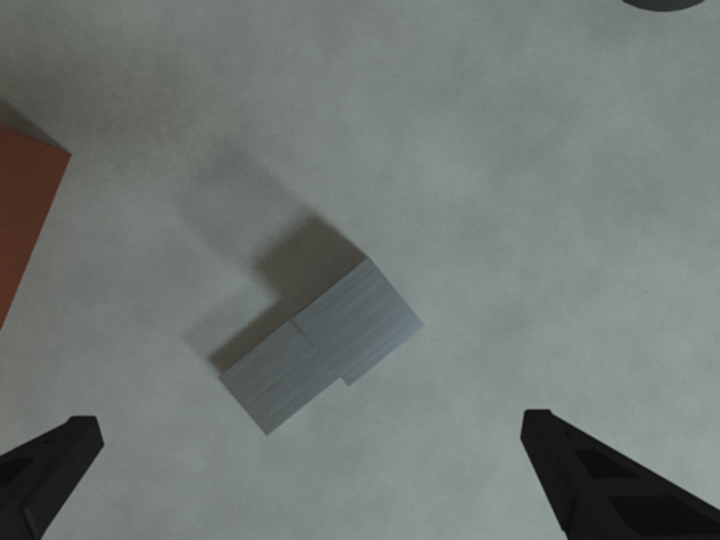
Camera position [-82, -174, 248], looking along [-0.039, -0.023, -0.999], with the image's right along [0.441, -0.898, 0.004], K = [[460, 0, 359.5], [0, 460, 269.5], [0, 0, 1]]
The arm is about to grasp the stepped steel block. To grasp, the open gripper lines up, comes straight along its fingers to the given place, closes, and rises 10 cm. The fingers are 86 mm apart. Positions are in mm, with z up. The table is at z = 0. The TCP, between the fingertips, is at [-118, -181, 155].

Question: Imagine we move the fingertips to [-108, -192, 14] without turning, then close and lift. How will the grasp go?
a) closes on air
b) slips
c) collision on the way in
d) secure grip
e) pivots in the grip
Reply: d

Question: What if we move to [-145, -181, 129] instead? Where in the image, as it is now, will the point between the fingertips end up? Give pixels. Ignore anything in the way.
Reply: [277, 478]

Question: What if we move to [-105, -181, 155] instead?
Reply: [339, 370]

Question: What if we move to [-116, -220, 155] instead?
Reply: [485, 496]

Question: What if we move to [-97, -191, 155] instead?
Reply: [398, 353]

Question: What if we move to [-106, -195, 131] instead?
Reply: [391, 370]

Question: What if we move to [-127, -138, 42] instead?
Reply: [242, 305]

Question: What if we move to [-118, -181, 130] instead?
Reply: [321, 390]

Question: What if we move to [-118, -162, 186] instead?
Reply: [161, 453]
